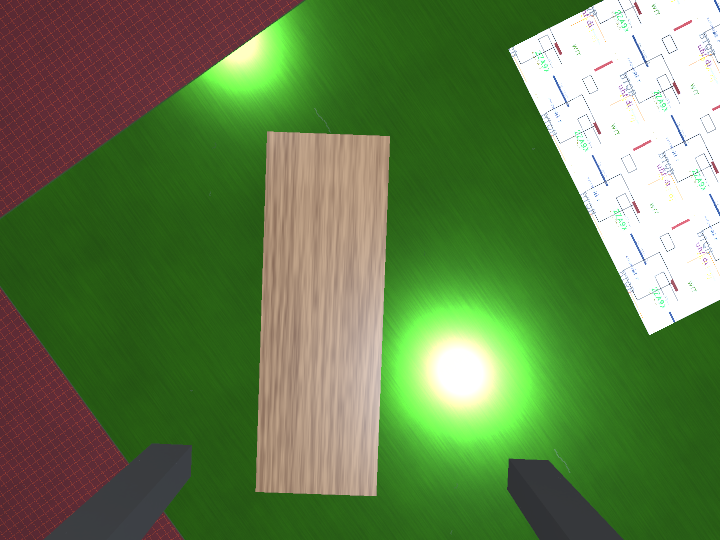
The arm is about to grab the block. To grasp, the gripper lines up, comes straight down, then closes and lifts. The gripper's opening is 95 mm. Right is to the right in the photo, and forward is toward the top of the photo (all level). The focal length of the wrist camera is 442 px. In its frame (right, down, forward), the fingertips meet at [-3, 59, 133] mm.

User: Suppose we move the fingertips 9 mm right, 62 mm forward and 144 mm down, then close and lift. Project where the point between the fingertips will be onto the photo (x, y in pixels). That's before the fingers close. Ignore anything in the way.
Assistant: [368, 260]

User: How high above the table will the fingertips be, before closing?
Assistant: 16 mm

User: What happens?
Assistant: A finger hits the block on the way in.
